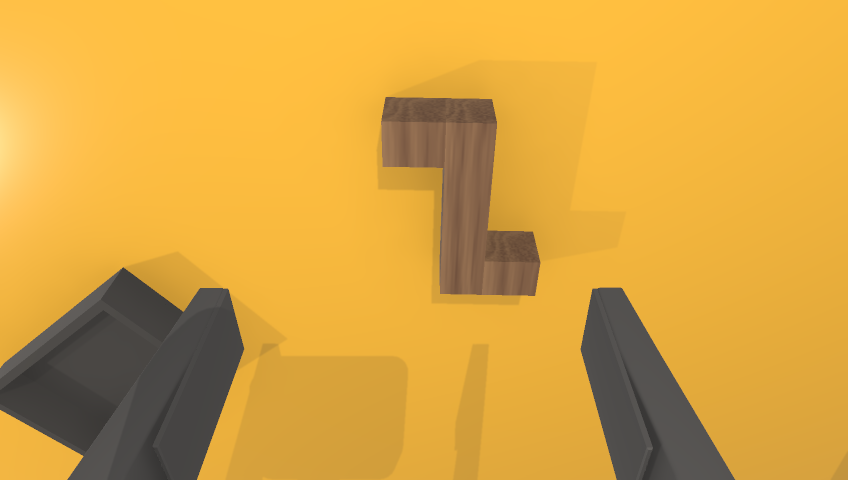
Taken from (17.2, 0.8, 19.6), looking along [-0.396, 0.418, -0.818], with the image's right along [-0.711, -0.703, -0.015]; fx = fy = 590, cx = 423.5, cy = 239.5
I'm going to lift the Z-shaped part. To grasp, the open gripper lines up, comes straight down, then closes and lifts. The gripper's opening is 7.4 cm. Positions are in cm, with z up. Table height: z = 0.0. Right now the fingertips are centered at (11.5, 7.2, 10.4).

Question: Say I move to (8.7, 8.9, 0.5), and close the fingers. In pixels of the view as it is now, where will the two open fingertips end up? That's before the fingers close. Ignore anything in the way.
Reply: (344, 203) and (539, 202)

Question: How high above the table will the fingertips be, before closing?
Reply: 0.5 cm

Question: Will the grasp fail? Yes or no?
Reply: No

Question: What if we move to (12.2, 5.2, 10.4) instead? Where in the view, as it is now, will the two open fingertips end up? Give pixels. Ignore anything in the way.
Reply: (266, 245) and (651, 244)

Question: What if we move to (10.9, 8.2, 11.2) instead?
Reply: (224, 386) and (573, 387)
